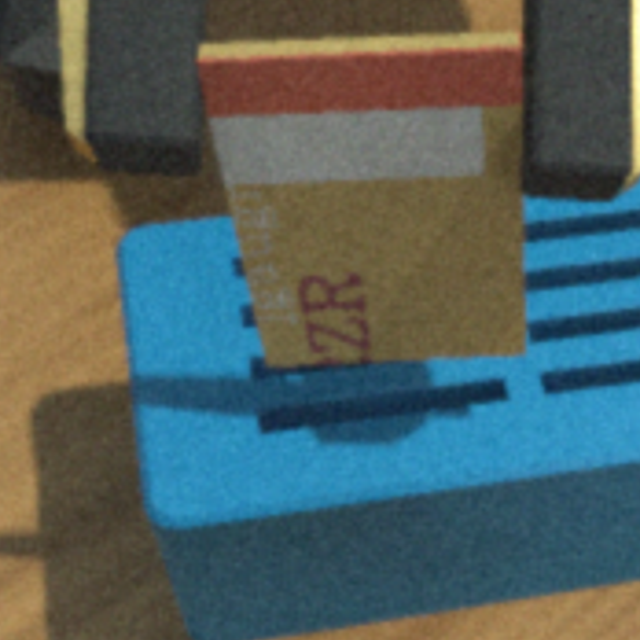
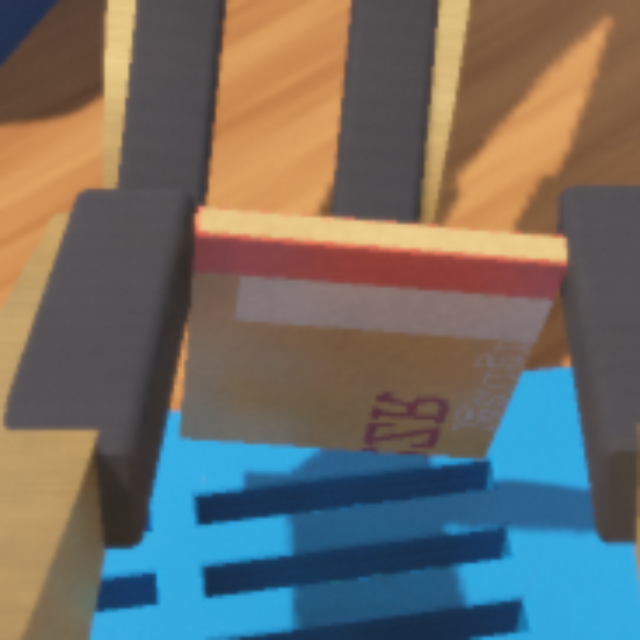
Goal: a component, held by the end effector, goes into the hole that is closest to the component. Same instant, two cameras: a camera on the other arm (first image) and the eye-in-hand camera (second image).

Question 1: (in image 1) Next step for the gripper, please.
Tilt the component's tail end 4 deg right and 9 deg towards the camera, pivoting on its leading end. Twist it 10 deg counterclockwise, as seen from its tail end. Shift the component 1.4 mm left. Then slide it straight in.
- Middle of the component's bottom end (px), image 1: (396, 354)
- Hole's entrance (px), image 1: (382, 404)
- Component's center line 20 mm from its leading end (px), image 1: (375, 177)
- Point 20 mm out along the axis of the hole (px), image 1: (378, 271)
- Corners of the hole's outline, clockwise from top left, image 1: (255, 409), (502, 376), (508, 398), (259, 433)
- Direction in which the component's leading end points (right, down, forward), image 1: [0.02, 0.56, 0.83]
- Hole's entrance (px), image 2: (347, 490)
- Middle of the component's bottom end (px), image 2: (333, 437)
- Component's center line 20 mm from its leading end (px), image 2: (363, 320)
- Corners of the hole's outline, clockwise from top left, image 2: (195, 494), (491, 458), (497, 486), (198, 523)
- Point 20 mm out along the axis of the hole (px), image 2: (357, 348)
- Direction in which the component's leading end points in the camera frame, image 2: [-0.15, 0.54, 0.83]
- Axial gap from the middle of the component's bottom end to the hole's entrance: 8.0 mm
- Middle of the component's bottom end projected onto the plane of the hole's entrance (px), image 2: (330, 491)
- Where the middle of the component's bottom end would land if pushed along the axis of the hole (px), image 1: (397, 403)
